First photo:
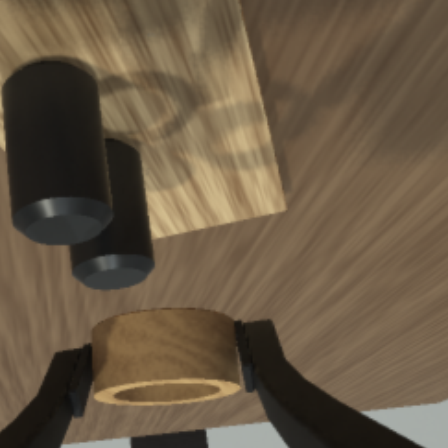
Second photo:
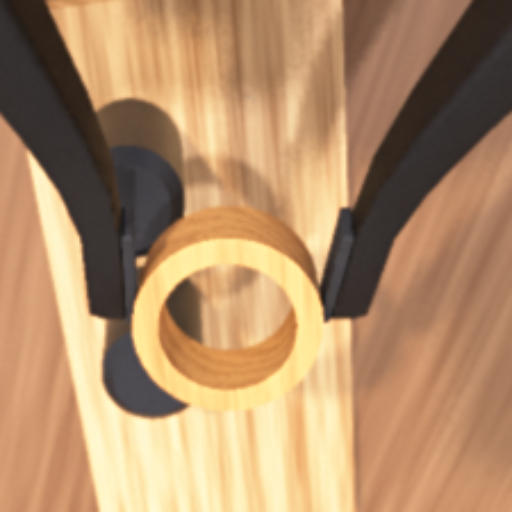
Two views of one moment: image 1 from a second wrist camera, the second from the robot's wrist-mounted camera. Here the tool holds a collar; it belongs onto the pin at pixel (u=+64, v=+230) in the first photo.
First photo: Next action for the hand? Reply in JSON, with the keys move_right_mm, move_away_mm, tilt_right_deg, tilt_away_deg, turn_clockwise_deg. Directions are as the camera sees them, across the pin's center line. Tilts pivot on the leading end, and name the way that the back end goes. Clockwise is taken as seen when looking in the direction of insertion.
{"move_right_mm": -13.8, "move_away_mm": -2.5, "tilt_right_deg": 4, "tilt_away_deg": -1, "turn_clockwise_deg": 0}
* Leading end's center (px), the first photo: [163, 327]
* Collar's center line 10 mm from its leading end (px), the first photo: [166, 389]
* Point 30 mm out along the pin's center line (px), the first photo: [83, 414]
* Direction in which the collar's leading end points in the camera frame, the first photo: [-0.06, -0.97, 0.24]
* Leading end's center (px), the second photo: [228, 291]
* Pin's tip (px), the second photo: [127, 209]
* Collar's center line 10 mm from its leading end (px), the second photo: [227, 327]
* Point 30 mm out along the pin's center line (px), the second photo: [120, 302]
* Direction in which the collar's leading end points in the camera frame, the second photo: [0.07, -0.60, 0.80]
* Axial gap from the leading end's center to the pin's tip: 17 mm
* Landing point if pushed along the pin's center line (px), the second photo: [222, 239]
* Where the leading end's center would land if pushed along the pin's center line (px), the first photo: [149, 227]
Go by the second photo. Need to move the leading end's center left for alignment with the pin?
Yes
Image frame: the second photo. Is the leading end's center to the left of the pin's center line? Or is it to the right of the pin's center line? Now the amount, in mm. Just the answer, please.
Right, 13 mm
